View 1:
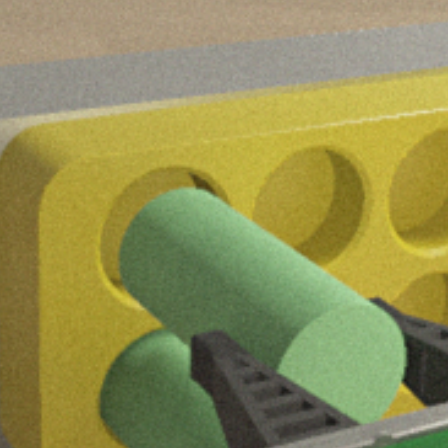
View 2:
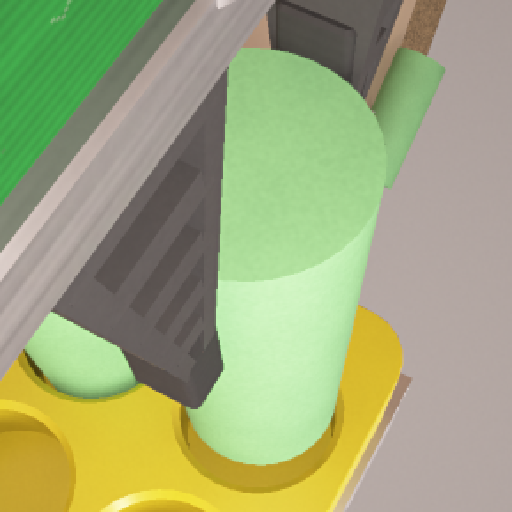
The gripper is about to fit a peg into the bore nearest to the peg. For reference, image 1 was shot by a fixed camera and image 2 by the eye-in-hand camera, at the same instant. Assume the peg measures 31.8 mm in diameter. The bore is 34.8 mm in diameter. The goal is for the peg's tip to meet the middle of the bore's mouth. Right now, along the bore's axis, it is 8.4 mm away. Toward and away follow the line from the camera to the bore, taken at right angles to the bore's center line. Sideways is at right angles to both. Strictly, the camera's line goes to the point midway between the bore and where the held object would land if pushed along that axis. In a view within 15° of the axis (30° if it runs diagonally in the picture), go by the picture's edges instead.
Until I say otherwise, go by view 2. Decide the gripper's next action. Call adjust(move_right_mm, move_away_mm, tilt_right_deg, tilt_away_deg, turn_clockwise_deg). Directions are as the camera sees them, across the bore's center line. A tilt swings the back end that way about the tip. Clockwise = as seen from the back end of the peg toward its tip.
adjust(-0.8, -0.7, 0, 0, 0)
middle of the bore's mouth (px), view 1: (166, 239)
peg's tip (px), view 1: (178, 250)
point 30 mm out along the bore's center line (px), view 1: (223, 283)
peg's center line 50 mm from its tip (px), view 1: (281, 331)
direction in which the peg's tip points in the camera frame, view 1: [-0.51, -0.30, 0.81]
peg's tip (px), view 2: (260, 391)
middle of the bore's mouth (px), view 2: (257, 408)
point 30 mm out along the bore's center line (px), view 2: (253, 352)
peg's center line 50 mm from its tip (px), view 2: (253, 267)
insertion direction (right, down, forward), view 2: [-0.01, 0.32, 0.95]
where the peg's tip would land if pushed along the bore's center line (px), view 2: (261, 405)
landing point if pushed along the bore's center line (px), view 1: (162, 238)
